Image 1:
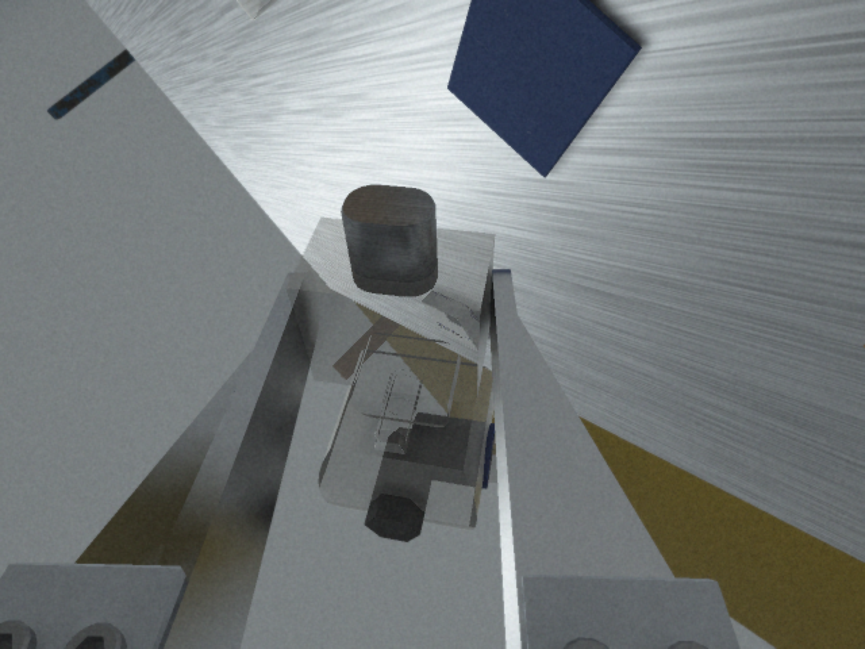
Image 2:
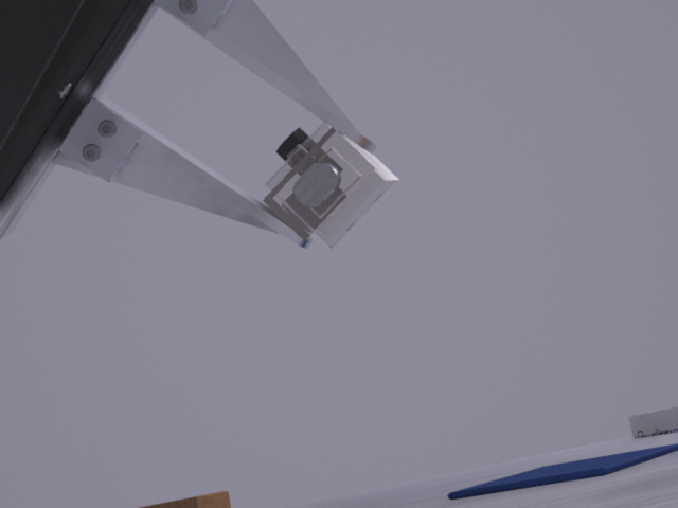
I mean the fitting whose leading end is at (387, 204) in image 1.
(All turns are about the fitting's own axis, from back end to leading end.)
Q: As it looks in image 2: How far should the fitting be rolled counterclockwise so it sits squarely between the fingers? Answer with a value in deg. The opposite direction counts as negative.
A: 9
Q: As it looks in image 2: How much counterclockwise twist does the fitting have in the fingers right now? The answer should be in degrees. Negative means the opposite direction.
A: -9
